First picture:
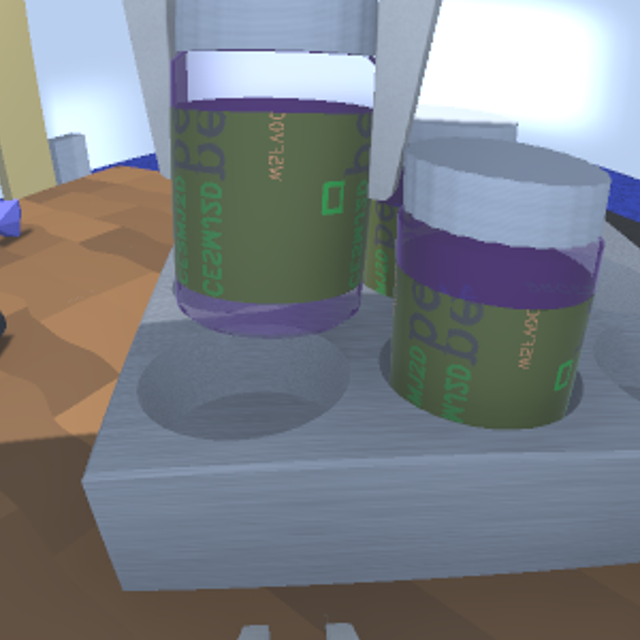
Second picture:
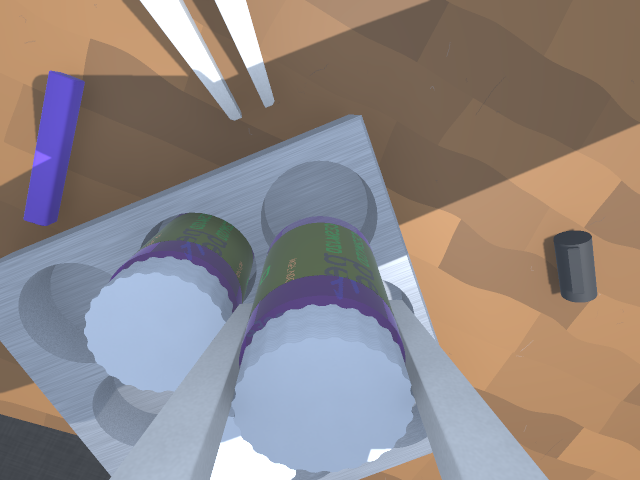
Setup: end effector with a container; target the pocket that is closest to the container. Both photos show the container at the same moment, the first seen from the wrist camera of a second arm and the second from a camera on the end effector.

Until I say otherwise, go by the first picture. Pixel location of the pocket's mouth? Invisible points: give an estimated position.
(242, 373)
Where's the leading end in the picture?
(268, 303)
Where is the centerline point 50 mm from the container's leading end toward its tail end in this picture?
(275, 92)
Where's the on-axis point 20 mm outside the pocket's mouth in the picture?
(234, 294)
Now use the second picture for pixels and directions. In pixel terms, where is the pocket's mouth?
(319, 219)
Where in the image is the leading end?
(320, 264)
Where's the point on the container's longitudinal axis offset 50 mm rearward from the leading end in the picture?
(322, 347)
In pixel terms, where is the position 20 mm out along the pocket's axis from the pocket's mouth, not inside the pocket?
(323, 234)
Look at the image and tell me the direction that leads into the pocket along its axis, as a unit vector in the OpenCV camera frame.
[-0.08, -0.31, 0.95]
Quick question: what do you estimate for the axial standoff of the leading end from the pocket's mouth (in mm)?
10.6 mm
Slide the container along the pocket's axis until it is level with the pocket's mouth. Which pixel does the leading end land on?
(318, 255)
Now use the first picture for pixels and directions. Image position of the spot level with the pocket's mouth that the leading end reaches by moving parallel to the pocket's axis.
(271, 341)
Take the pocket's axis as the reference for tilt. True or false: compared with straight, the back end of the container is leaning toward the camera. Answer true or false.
false
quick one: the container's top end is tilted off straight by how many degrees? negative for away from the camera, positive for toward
-2°
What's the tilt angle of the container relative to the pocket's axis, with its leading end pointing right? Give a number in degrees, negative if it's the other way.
-5
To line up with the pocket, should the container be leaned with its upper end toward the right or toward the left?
Its upper end should be leaned toward the left.
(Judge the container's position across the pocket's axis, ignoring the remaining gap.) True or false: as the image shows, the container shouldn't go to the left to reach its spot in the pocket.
False
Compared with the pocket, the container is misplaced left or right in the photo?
Right
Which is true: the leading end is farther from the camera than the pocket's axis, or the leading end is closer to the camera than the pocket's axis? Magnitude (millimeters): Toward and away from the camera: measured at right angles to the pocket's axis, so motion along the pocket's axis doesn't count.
farther, 14.0 mm
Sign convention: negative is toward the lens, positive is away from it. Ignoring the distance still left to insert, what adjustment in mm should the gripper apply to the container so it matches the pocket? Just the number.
-14.0
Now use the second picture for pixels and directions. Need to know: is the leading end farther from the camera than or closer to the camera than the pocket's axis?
farther
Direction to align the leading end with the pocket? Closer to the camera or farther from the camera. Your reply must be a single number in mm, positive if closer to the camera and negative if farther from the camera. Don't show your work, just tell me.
15.4
